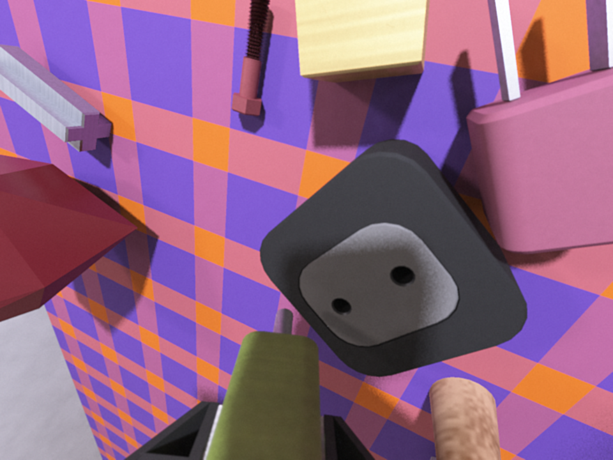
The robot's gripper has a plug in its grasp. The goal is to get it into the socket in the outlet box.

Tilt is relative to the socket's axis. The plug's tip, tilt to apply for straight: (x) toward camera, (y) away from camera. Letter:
x
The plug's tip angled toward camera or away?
away
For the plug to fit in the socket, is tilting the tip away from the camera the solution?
No
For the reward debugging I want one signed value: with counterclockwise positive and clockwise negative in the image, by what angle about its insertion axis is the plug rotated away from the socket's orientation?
39°
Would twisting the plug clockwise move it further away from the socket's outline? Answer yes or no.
No
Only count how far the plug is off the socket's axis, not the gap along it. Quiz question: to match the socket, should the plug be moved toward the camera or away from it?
Toward it
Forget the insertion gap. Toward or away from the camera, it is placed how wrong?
Too far away from the camera
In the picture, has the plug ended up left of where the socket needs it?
Yes
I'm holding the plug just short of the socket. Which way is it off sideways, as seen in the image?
Left.
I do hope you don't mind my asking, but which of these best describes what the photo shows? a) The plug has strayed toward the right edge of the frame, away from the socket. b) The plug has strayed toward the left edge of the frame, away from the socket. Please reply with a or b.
b
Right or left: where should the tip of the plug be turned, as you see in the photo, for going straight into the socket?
right
